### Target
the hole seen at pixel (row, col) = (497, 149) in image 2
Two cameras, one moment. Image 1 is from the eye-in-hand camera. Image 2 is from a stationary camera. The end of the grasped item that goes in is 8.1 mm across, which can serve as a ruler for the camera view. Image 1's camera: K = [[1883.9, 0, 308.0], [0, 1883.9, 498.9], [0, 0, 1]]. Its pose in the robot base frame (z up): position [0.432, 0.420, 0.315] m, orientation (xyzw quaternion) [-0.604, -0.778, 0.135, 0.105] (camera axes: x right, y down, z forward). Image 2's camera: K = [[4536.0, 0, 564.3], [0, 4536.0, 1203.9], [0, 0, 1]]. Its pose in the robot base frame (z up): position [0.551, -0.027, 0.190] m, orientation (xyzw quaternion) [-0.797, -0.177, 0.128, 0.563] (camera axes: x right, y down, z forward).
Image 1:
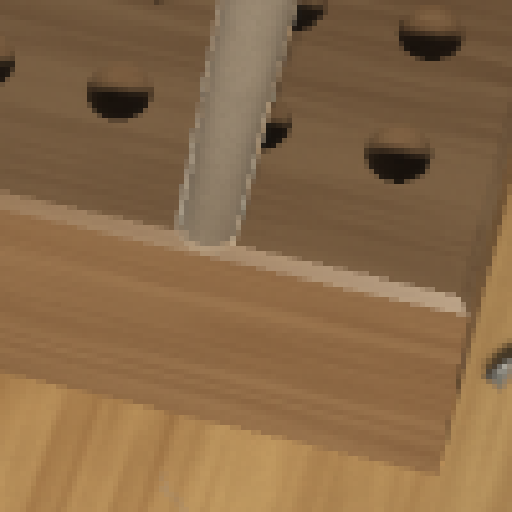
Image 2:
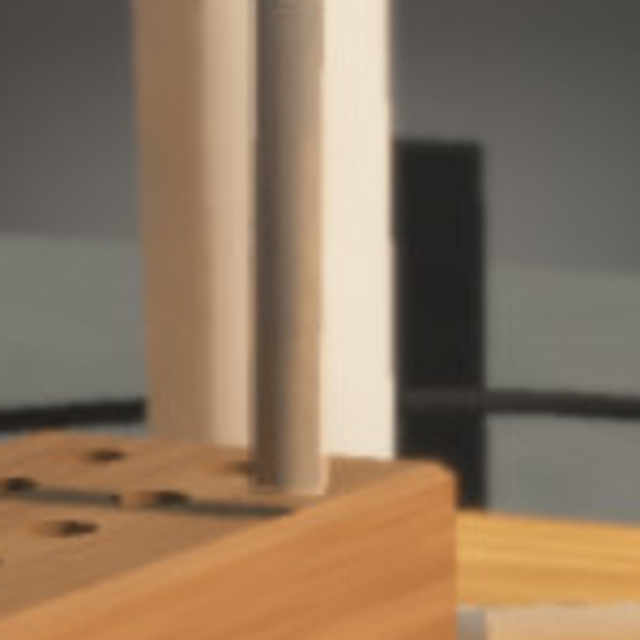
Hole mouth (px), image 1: (257, 122)
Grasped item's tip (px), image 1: (207, 228)
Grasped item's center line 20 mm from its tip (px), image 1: (225, 146)
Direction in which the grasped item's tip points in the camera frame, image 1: [-0.16, 0.34, 0.93]
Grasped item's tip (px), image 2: (286, 494)
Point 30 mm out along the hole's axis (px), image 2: (139, 207)
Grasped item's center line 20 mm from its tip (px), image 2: (287, 296)
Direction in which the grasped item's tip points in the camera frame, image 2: [-0.02, 0.98, 0.18]
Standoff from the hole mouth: 2.0 mm
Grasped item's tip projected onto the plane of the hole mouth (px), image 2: (286, 513)
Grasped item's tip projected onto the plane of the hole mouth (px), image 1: (208, 235)
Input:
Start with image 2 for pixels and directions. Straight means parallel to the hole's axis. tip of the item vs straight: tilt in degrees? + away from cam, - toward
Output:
-9°
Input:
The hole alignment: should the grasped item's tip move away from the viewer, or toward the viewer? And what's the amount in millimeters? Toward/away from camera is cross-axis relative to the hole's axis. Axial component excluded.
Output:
Away, 10.3 mm
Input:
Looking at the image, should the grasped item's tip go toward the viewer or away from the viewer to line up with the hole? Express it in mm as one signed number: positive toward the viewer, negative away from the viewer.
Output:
-10.3
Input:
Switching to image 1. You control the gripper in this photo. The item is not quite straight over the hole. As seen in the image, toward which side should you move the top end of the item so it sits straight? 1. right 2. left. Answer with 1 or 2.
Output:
2
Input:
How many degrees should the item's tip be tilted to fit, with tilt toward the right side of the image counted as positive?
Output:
9°
